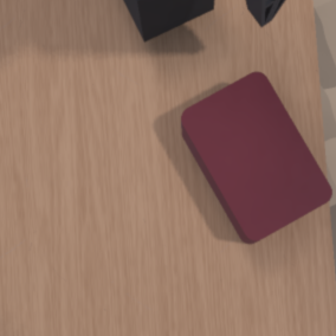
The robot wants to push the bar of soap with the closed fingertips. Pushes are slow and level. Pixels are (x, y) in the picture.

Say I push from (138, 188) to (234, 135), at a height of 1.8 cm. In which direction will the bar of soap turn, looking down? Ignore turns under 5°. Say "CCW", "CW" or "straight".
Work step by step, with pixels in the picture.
In the picture, it goes mostly right.
The center of mass is at (253, 160).
The push's line passes above the center of mass.
Pushing right, above the center of mass, turns it clockwise.
Answer: CW
